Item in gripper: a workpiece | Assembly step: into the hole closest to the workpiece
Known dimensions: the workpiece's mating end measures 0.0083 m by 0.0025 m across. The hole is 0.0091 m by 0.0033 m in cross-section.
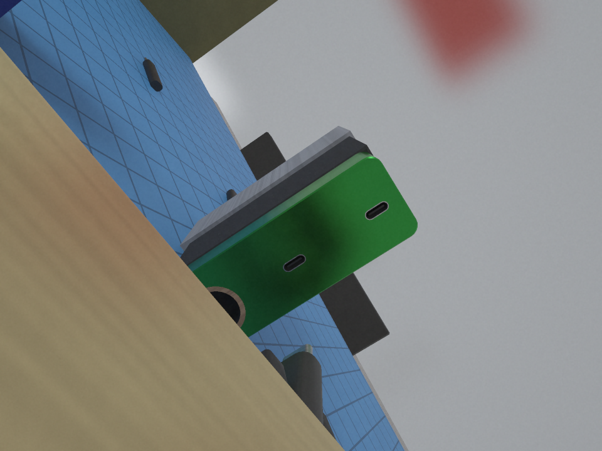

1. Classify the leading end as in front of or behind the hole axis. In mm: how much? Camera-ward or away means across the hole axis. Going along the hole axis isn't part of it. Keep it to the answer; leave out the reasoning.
0 mm
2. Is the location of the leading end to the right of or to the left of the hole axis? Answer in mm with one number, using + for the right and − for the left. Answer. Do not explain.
-1
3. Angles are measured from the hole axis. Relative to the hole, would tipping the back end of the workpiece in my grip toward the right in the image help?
Yes
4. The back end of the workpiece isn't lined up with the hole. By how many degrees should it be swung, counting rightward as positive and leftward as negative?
+4°
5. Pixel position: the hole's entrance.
[294, 263]
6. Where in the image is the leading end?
[297, 354]
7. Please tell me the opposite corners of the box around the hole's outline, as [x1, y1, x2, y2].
[284, 255, 304, 271]
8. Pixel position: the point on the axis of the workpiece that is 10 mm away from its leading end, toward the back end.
[295, 378]
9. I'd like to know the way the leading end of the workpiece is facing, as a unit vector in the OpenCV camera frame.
[0.03, -0.23, 0.97]
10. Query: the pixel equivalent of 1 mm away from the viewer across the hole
2.4
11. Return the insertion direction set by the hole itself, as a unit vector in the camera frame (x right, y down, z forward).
[-0.04, -0.28, 0.96]
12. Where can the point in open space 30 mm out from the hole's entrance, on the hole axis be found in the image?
[296, 298]
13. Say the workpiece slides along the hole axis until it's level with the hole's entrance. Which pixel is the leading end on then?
[292, 262]
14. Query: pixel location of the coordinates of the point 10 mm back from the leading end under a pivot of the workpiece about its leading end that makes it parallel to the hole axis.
[298, 380]
